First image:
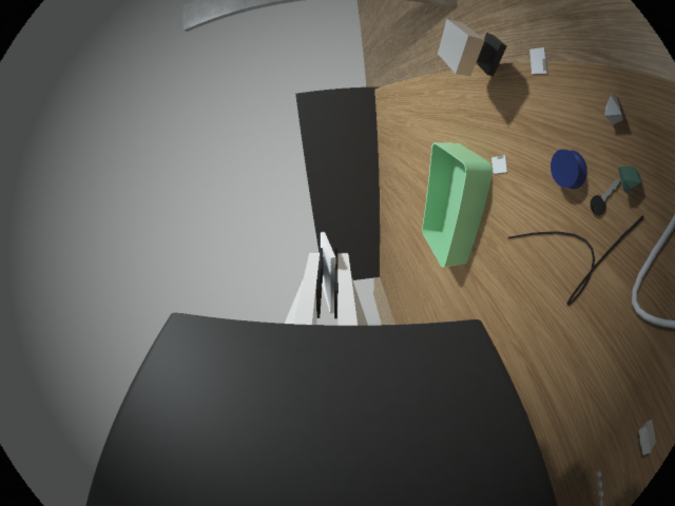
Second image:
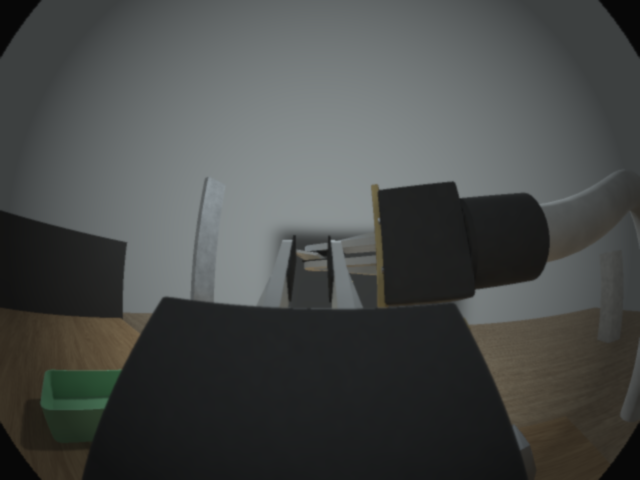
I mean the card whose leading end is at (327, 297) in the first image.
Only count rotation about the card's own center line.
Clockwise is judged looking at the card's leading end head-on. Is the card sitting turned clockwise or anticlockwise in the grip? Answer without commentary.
clockwise
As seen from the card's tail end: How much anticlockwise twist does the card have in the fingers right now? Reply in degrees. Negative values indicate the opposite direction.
13
